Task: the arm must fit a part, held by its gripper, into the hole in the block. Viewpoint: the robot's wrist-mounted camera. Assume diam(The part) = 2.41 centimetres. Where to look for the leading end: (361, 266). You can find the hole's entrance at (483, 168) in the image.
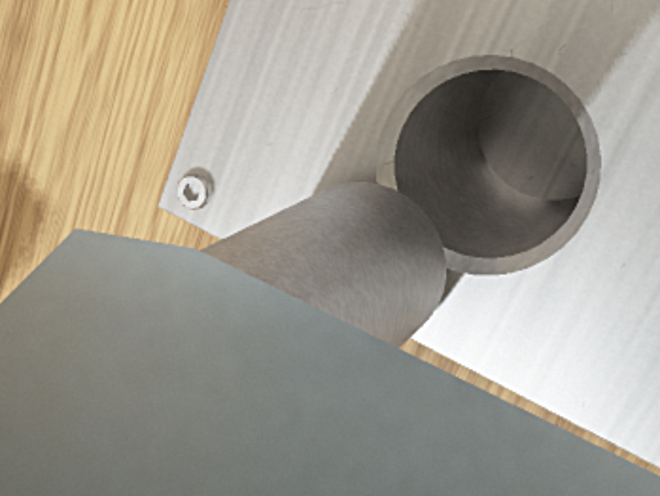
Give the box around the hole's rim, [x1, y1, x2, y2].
[389, 70, 584, 261]
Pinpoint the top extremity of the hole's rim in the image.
(493, 70)
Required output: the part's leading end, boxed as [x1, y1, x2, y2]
[282, 181, 446, 346]
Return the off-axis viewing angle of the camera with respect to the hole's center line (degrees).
16
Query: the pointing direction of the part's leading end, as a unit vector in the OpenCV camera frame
[0.52, -0.28, 0.81]
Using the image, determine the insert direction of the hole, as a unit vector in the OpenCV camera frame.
[0.51, -0.27, 0.81]
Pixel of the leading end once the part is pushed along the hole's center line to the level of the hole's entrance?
(368, 261)
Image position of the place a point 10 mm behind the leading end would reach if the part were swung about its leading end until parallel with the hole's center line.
(336, 282)
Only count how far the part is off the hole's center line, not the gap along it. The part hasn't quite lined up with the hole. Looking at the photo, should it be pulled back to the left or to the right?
It should be pulled back to the right.
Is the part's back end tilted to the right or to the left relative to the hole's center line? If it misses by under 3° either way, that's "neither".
neither
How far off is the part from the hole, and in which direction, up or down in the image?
14.8 mm down
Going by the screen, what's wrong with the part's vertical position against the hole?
It's low
